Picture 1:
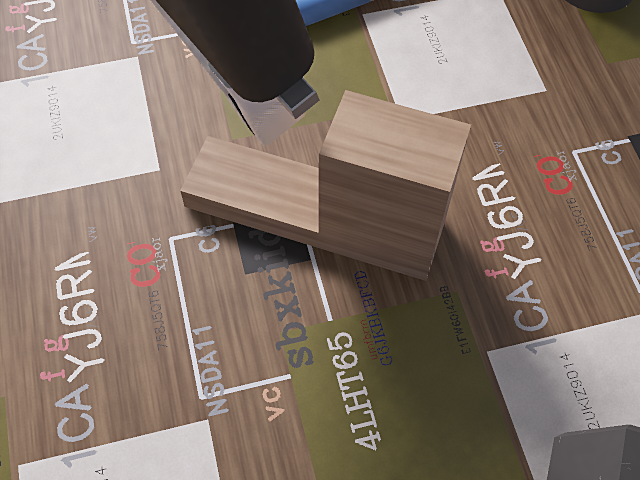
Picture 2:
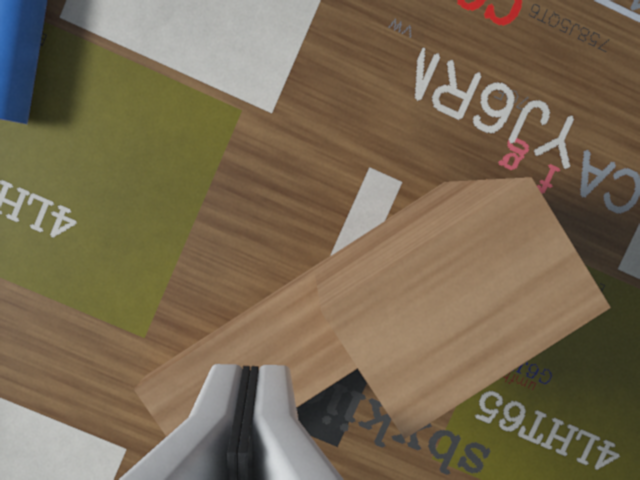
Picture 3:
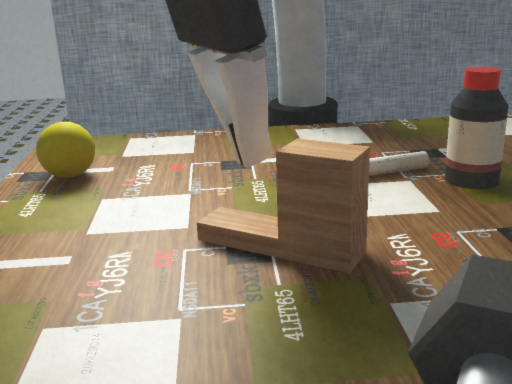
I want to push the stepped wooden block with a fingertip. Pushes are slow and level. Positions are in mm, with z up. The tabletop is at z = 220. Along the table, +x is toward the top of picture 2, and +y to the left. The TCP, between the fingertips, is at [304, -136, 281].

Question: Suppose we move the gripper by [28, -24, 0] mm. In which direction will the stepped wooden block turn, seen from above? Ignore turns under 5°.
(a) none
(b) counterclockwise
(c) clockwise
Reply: c

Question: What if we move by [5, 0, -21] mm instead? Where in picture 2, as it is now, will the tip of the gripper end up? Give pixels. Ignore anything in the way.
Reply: [256, 357]

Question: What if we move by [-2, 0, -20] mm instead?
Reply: [257, 388]

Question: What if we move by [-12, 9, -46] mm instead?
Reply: [234, 390]
